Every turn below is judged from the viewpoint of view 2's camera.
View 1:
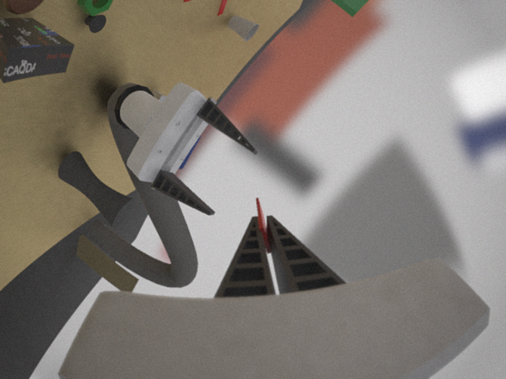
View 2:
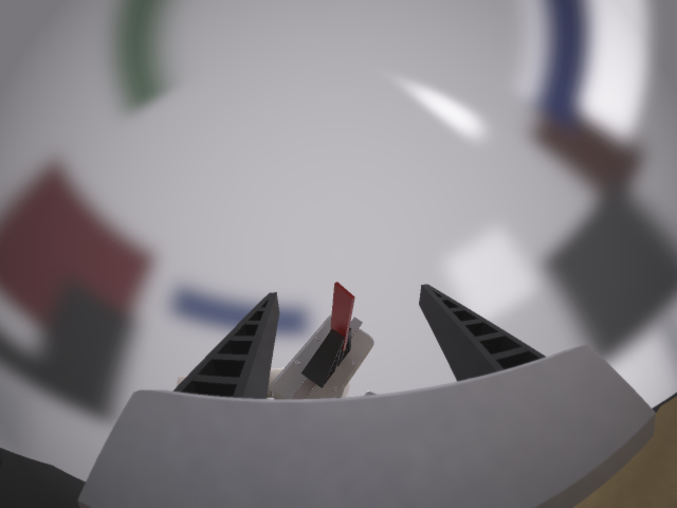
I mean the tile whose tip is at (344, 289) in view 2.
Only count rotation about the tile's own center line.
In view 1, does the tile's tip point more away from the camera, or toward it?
away
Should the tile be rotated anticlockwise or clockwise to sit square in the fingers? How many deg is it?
anticlockwise, 15°
